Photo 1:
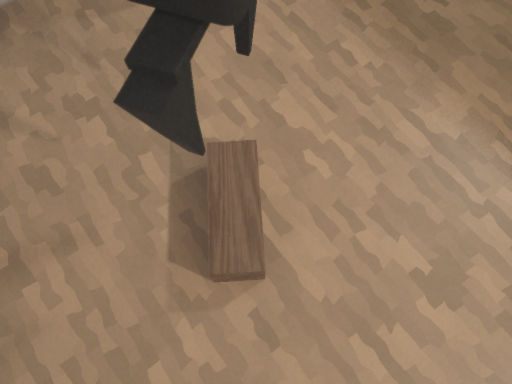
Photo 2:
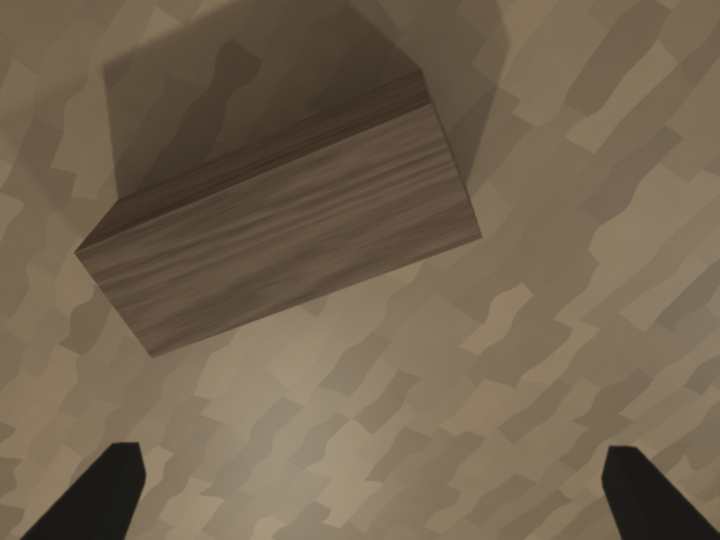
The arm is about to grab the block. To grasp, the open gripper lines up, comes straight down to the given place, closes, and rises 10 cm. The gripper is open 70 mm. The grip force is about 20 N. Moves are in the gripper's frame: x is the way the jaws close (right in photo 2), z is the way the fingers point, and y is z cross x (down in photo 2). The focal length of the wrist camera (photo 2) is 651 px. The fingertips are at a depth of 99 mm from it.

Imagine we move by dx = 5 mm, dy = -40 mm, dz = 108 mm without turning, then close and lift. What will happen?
The fingers miss it, and close on air.

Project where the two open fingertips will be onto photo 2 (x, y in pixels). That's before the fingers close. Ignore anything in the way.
(260, 45) and (525, 43)

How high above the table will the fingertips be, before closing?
22 mm

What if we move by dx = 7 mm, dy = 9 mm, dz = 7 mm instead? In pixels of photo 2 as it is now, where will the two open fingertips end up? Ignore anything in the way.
(208, 462) and (626, 465)

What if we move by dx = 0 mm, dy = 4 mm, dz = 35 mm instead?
(198, 342) and (547, 343)
